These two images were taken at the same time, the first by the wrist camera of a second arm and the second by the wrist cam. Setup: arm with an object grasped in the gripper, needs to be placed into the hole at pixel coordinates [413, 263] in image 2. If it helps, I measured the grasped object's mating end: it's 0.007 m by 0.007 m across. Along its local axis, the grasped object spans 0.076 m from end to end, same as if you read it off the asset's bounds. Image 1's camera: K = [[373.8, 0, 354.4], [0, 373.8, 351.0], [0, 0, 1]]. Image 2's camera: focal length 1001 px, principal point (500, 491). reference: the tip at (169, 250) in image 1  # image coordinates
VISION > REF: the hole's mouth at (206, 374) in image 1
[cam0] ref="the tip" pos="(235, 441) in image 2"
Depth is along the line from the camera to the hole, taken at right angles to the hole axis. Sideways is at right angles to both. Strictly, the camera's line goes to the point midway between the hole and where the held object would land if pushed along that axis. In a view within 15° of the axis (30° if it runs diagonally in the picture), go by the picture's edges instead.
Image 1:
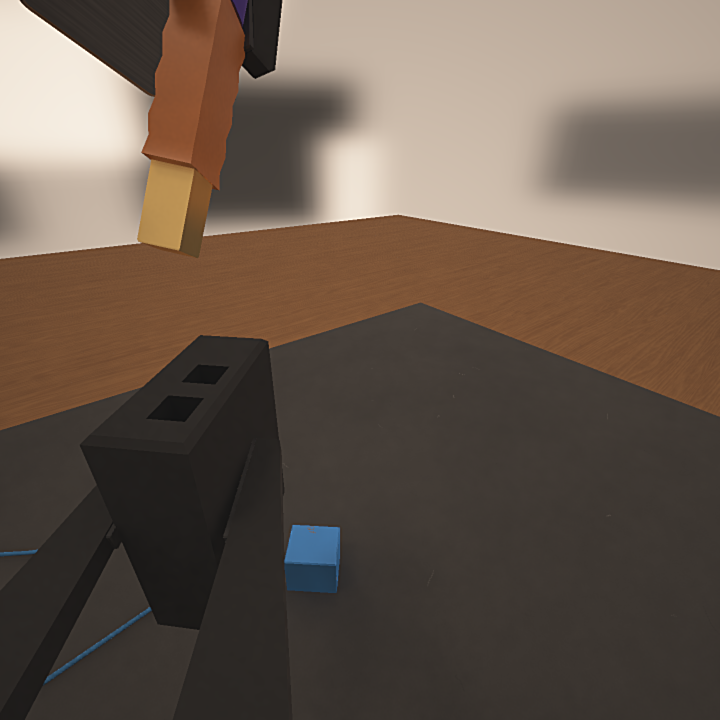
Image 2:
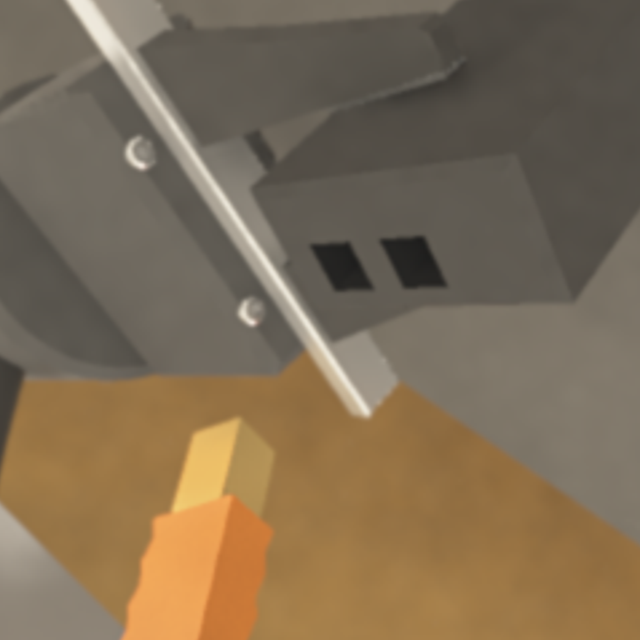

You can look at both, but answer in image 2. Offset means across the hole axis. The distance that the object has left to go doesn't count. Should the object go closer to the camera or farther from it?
Closer
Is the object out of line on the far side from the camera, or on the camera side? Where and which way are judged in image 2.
On the far side from the camera, 11 mm.
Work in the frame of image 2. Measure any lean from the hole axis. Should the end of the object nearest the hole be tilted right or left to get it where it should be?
right
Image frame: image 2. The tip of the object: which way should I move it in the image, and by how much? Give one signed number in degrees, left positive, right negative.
-21°
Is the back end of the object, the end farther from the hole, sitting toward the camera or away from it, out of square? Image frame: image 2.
Toward the camera
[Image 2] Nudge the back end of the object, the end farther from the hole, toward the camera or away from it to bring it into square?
Away from it
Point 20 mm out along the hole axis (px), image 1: (189, 292)
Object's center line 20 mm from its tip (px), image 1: (191, 130)
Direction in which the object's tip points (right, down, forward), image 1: [-0.22, 0.97, 0.07]
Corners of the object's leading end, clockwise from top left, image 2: (194, 432), (240, 416), (275, 450), (230, 465)
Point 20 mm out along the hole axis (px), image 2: (329, 358)
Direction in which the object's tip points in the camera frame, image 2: [0.02, -0.78, 0.62]
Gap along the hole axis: 31 mm
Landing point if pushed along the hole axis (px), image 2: (369, 292)
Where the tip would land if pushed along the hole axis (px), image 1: (202, 401)
